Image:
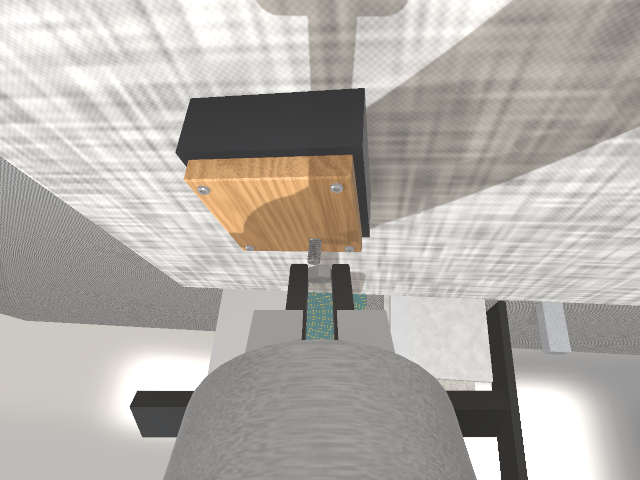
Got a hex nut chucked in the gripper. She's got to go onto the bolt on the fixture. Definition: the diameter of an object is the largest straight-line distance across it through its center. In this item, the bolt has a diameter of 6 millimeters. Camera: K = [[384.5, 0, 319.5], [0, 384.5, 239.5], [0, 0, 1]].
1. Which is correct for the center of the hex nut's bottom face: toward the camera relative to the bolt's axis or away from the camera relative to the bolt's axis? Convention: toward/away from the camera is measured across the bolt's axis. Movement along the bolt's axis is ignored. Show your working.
Leading end at (320, 269), bolt at (313, 262)
Gap along the axis ≈ 5.0 mm
Pushed straight on, it lands at (320, 258)
Its miss has a component of 5.1 px toward the camera
Scale that way ≈ 0.82 px/mm
Offset = 5.1 / 0.82 = 6.2 mm
=> toward
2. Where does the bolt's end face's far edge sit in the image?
(313, 264)
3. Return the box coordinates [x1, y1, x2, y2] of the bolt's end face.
[307, 260, 320, 264]
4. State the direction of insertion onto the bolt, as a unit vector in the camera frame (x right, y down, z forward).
[0.07, -0.91, 0.41]
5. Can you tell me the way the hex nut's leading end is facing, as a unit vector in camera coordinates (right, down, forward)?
[0.00, -0.91, 0.41]
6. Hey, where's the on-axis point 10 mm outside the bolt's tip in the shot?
(311, 284)
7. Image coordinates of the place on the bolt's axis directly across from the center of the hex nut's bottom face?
(312, 273)
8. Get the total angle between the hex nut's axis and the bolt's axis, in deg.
4°
